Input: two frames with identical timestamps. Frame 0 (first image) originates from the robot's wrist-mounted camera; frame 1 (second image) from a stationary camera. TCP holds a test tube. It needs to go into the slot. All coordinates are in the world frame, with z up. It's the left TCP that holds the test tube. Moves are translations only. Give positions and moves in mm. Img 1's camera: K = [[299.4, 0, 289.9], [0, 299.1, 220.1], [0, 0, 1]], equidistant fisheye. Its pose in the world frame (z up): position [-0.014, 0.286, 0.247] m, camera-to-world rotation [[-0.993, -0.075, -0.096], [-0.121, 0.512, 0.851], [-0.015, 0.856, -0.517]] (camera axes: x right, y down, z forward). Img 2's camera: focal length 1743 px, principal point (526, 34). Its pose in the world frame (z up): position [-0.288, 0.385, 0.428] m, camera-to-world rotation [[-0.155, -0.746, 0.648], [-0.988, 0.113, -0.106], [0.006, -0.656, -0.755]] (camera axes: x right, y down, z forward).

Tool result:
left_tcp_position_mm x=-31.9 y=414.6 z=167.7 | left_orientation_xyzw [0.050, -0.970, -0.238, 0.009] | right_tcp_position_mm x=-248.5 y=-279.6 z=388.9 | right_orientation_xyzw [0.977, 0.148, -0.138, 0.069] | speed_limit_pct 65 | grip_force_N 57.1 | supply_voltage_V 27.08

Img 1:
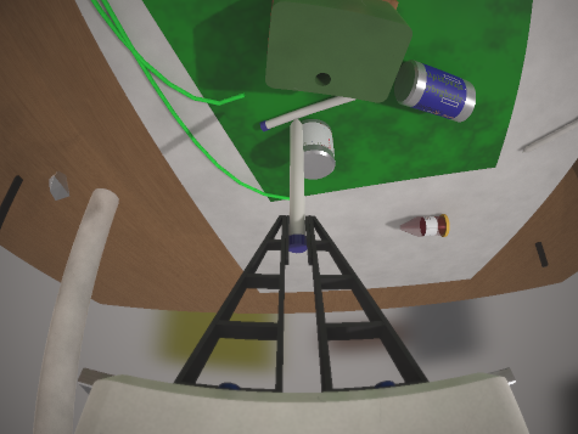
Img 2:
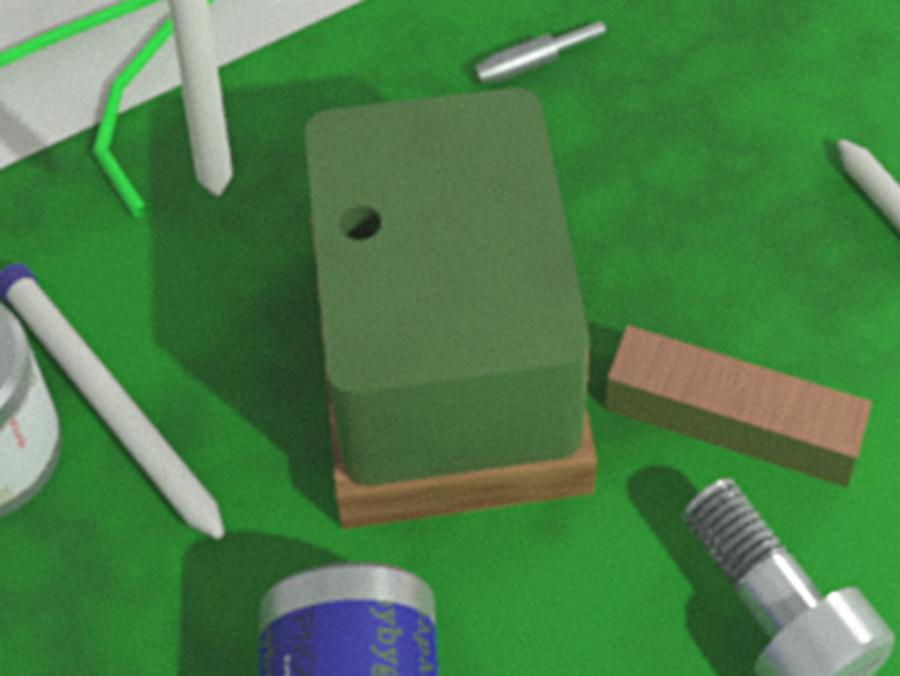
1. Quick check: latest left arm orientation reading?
[0.050, -0.970, -0.238, 0.009]

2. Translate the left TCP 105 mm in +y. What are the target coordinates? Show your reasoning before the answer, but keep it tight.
Now at x=-31.9 y=414.6 z=167.7
Move by x=0.0 y=105.0 z=0.0
x: -31.9 + 0.0 = -31.9
y: 414.6 + 105.0 = 519.6
z: 167.7 + 0.0 = 167.7
Answer: x=-31.9 y=519.6 z=167.7

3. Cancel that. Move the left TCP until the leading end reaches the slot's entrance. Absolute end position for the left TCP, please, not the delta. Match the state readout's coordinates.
x=-44.1 y=381.2 z=164.7
